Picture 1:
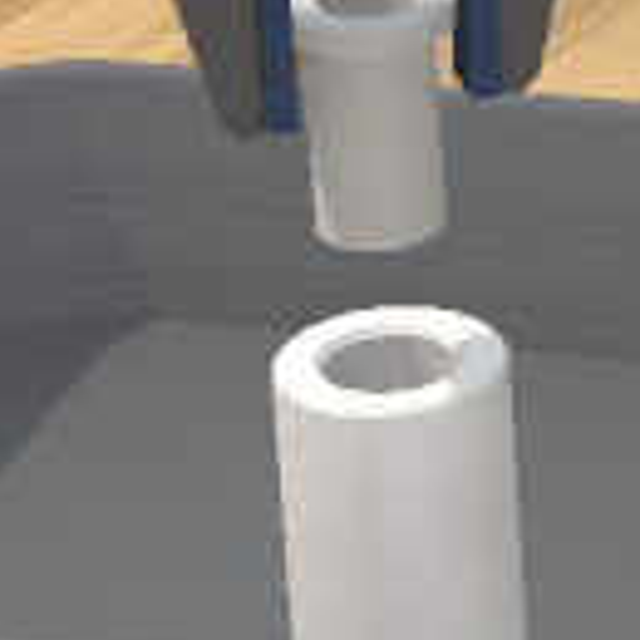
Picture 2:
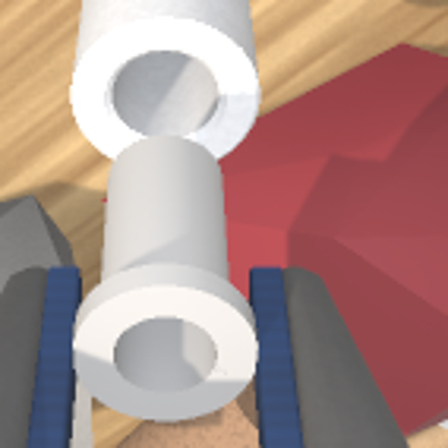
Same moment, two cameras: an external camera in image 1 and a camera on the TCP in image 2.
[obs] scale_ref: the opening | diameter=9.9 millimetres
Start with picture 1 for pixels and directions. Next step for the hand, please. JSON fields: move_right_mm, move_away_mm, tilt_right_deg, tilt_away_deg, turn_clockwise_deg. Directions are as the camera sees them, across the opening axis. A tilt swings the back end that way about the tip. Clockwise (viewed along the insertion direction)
{"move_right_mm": 0.0, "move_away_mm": 0.0, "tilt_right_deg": 0, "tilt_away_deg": 0, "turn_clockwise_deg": 0}
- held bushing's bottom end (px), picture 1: [381, 222]
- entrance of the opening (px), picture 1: [390, 357]
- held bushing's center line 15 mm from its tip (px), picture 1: [368, 32]
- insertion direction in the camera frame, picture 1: [0.03, 0.94, 0.34]
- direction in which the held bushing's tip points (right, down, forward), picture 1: [0.03, 0.94, 0.33]
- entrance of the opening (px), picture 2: [165, 100]
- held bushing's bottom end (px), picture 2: [165, 180]
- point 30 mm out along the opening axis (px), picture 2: [164, 373]
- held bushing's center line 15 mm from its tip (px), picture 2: [165, 324]
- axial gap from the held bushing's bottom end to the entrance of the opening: 10.8 mm
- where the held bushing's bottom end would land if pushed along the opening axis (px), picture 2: [165, 100]
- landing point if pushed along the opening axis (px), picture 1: [390, 357]
